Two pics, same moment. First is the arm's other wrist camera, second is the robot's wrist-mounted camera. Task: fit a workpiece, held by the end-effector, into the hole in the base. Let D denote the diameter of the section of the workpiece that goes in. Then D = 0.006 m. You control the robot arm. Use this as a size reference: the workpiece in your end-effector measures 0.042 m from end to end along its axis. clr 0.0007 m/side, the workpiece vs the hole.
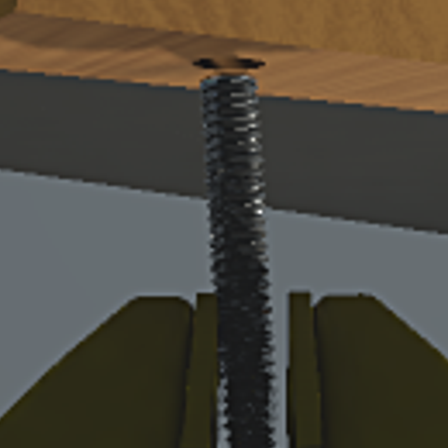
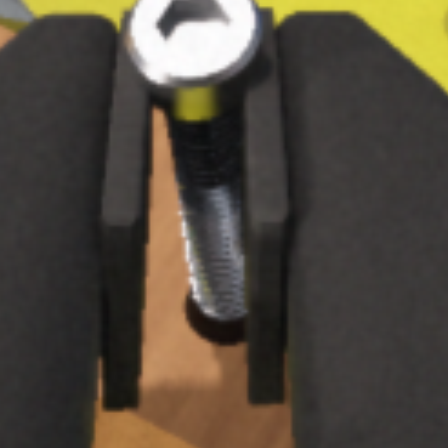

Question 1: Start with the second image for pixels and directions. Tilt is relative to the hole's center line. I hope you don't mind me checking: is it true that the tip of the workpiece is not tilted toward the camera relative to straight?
Yes
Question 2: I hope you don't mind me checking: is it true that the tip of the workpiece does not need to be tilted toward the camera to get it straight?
No
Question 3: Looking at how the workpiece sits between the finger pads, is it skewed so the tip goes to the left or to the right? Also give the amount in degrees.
Right, 4°
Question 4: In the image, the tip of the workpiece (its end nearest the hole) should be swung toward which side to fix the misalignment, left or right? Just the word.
left
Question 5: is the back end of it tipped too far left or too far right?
left
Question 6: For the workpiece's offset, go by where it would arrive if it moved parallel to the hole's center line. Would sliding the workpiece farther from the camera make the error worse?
Yes
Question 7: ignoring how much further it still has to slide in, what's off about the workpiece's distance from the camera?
it's too far
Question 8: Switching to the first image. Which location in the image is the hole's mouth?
[228, 64]
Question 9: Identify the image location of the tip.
[228, 79]
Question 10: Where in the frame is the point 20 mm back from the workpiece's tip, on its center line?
[240, 275]
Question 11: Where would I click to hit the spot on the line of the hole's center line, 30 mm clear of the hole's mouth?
[224, 366]
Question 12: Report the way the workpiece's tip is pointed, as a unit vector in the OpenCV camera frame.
[-0.10, -0.95, 0.30]
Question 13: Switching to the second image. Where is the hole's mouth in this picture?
[228, 305]
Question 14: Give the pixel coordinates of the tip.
[228, 287]
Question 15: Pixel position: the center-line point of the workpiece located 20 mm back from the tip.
[214, 177]
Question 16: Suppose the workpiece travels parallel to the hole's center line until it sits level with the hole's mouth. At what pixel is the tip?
[228, 296]
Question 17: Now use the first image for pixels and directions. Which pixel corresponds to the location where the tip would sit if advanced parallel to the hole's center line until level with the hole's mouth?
[228, 65]
